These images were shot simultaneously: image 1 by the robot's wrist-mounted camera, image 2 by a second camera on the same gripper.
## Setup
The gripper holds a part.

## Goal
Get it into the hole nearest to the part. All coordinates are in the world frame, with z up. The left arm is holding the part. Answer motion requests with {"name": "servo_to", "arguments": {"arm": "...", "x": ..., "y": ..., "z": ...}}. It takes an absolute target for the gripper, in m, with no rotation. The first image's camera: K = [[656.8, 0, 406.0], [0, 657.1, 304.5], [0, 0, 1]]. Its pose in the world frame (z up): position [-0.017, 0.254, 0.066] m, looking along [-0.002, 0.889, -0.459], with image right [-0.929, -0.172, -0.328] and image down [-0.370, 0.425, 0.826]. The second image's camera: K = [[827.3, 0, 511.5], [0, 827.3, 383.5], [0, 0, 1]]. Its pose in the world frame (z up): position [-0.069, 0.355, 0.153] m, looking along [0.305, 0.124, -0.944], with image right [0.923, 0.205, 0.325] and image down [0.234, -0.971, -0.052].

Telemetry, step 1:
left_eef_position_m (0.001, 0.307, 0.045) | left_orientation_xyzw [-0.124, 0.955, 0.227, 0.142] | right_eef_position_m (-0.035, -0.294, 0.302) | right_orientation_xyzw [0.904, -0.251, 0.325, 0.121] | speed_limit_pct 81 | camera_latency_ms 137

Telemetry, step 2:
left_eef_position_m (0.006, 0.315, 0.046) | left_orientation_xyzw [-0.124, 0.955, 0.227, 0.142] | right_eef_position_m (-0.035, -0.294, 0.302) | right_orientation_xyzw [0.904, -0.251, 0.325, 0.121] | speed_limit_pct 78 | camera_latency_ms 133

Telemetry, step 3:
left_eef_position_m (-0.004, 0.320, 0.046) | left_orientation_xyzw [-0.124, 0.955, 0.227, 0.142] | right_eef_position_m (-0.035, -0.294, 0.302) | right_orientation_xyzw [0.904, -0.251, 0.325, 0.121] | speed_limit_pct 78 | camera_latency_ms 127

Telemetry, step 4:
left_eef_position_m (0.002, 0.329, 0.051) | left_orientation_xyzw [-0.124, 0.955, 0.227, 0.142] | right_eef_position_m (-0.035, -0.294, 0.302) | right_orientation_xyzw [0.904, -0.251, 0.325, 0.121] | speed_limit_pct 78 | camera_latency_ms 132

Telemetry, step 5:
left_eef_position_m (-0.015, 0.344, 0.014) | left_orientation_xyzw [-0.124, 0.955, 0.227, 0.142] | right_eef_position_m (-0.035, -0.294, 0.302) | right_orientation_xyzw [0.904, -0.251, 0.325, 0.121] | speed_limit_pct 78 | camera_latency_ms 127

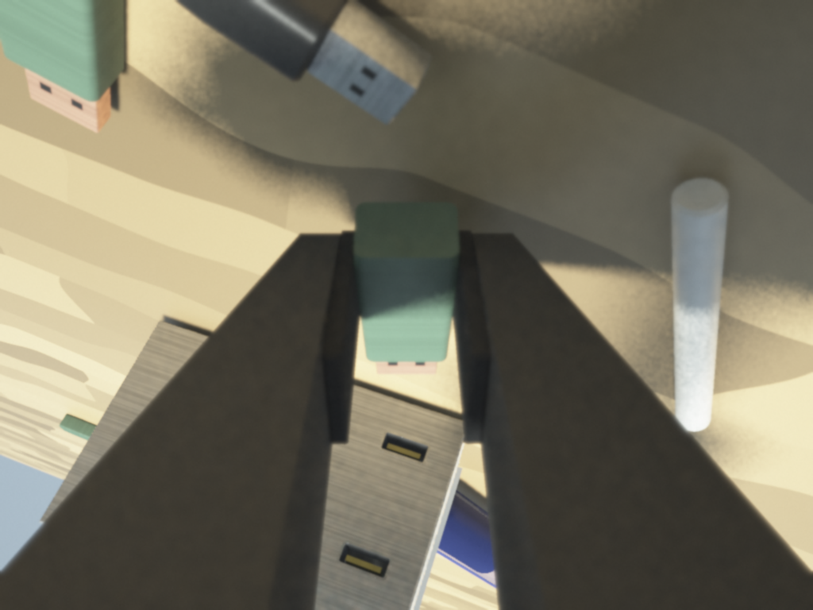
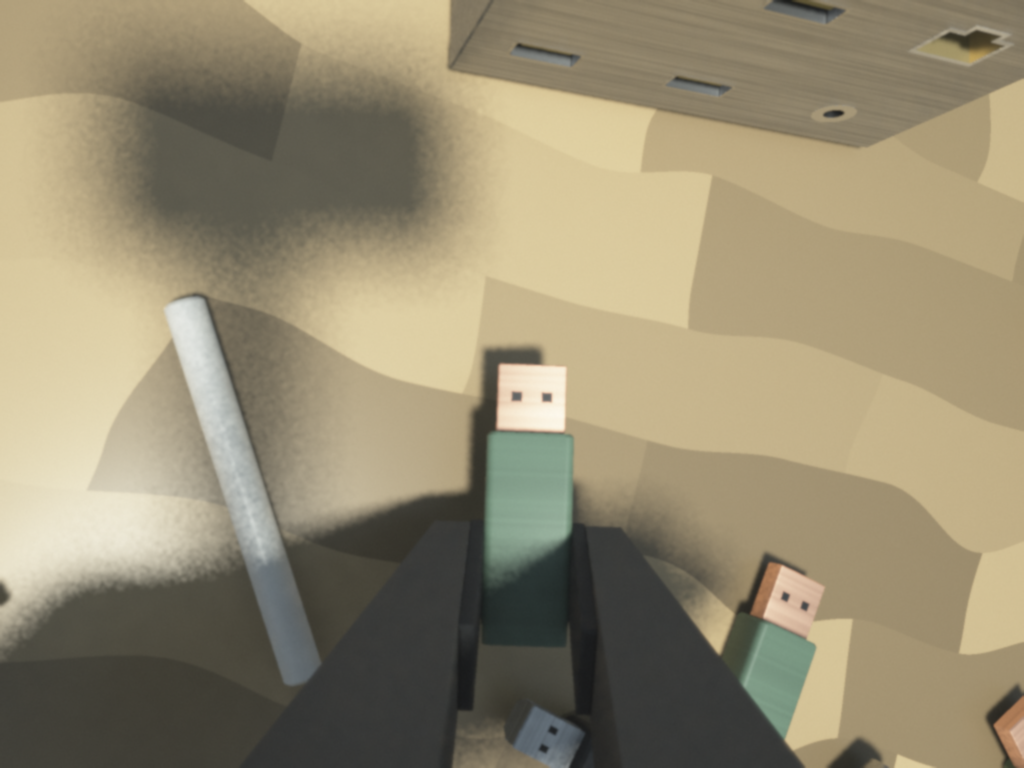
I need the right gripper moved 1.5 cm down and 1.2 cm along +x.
{"name": "servo_to", "arguments": {"arm": "right", "x": -0.023, "y": -0.294, "z": 0.287}}
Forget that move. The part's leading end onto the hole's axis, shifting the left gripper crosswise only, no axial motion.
{"name": "servo_to", "arguments": {"arm": "left", "x": -0.015, "y": 0.344, "z": 0.014}}
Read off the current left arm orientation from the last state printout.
[-0.124, 0.955, 0.227, 0.142]
